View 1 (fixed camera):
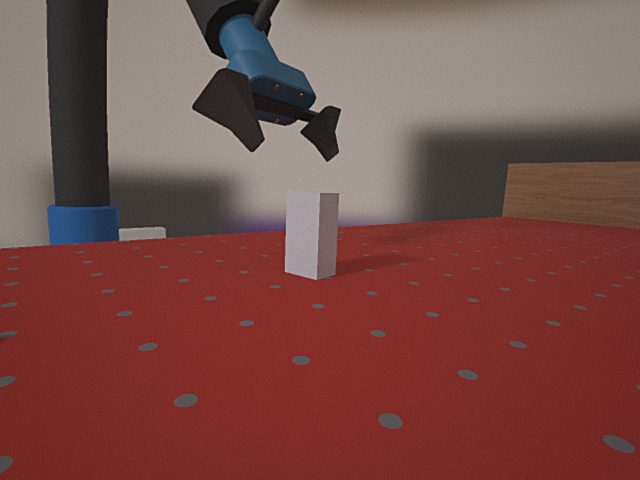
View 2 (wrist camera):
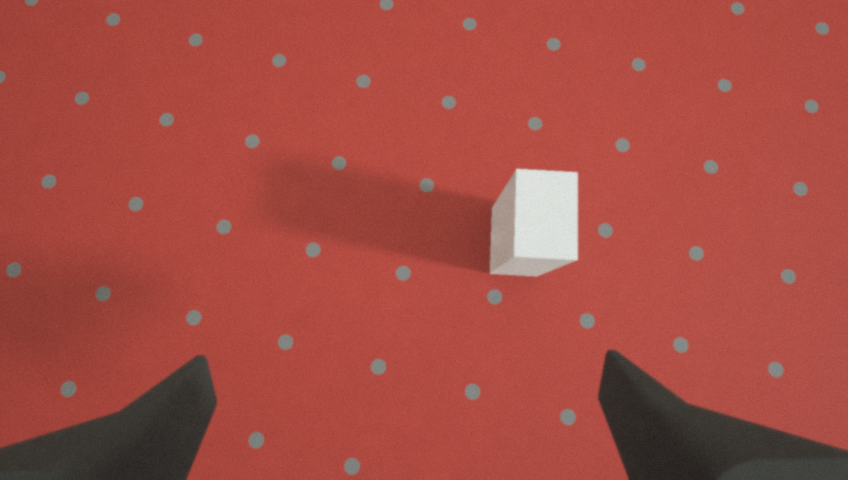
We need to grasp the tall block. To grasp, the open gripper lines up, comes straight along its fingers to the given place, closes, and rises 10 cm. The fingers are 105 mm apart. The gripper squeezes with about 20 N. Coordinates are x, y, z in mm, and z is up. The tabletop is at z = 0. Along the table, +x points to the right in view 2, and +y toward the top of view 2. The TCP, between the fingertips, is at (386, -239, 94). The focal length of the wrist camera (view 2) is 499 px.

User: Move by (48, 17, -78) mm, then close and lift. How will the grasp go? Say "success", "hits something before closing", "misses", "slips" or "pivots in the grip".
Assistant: misses
